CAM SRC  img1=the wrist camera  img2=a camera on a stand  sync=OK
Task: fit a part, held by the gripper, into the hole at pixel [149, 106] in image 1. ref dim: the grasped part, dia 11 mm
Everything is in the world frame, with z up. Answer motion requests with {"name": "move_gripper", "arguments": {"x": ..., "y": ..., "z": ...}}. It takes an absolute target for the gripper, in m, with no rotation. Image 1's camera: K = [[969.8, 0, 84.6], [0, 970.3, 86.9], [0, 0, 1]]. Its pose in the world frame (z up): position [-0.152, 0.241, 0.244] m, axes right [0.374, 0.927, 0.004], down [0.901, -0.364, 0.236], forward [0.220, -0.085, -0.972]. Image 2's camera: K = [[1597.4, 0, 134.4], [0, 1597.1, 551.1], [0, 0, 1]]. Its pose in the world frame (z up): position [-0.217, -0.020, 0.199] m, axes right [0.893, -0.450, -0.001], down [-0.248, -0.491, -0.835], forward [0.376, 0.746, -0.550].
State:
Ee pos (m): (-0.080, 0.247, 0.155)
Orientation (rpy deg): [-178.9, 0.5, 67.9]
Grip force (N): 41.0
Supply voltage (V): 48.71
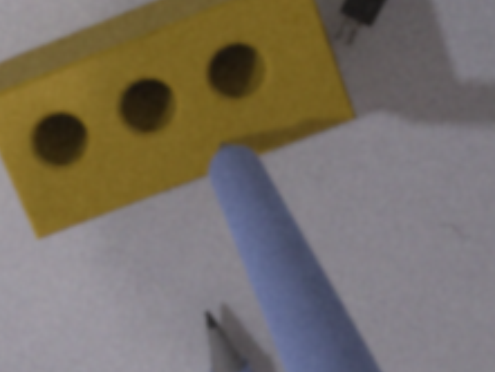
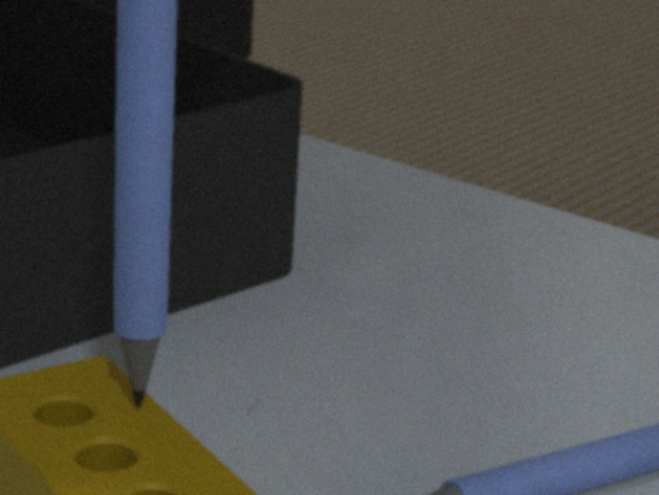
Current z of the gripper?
0.155 m
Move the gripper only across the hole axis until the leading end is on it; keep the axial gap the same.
{"name": "move_gripper", "arguments": {"x": -0.093, "y": 0.235, "z": 0.155}}
